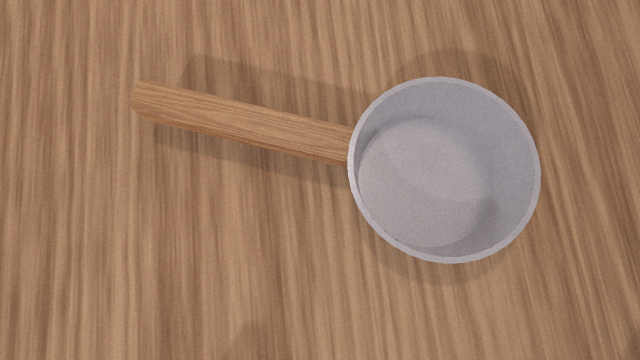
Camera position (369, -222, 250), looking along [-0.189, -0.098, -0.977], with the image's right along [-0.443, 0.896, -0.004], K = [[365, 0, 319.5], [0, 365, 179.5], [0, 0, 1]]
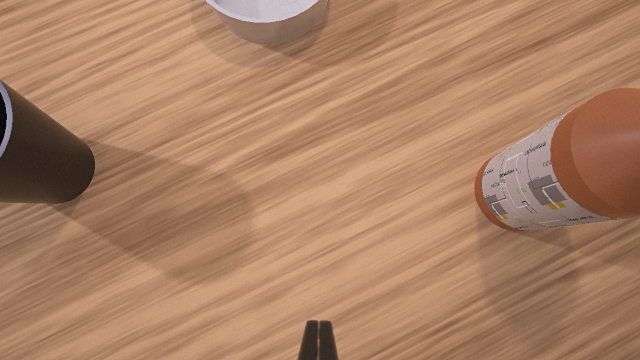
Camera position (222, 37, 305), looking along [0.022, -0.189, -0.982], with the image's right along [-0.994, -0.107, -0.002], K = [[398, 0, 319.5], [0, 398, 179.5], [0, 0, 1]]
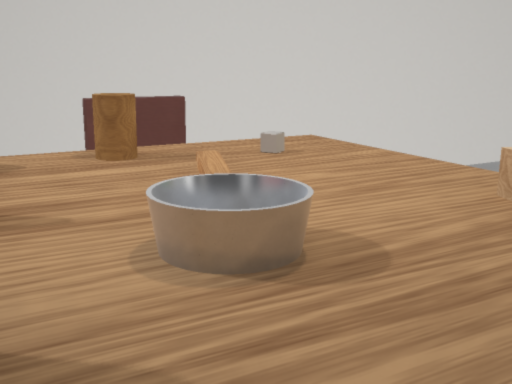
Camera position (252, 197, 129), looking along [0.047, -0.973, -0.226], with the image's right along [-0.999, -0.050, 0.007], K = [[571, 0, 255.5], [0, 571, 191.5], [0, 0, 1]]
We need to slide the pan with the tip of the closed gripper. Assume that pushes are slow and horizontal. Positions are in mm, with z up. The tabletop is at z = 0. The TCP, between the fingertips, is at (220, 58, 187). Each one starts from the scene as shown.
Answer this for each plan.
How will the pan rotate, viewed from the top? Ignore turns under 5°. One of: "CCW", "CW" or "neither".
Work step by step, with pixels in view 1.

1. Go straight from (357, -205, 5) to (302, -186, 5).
Center of mass: (409, 169)
Path: (352, 253) to (411, 193)
Looking along the push, its line passes 12 mm right of the center of mass.
Pushing on the right turns it counterclockwise.
Answer: CCW

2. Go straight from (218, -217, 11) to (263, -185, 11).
Center of mass: (409, 169)
Path: (420, 69) to (437, 142)
Looking along the push, its line passes 25 mm left of the center of mass.
Pushing on the left turns it clockwise.
Answer: CW

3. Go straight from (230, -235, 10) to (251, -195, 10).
Center of mass: (409, 169)
Path: (390, 73) to (431, 121)
Looking along the push, its line passes 36 mm left of the center of mass.
Pushing on the left turns it clockwise.
Answer: CW

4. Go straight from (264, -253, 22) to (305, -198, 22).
Center of mass: (409, 169)
Path: (348, 95) to (400, 183)
Looking along the push, its line passes 12 mm right of the center of mass.
Pushing on the right turns it counterclockwise.
Answer: CCW

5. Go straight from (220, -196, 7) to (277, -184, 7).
Center of mass: (409, 169)
Path: (444, 86) to (429, 161)
Looking along the push, its line passes 14 mm left of the center of mass.
Pushing on the left turns it clockwise.
Answer: CW

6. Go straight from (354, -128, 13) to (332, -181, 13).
Center of mass: (409, 169)
Path: (467, 305) to (403, 235)
Looking along the push, its line passes 32 mm left of the center of mass.
Pushing on the left turns it clockwise.
Answer: CW
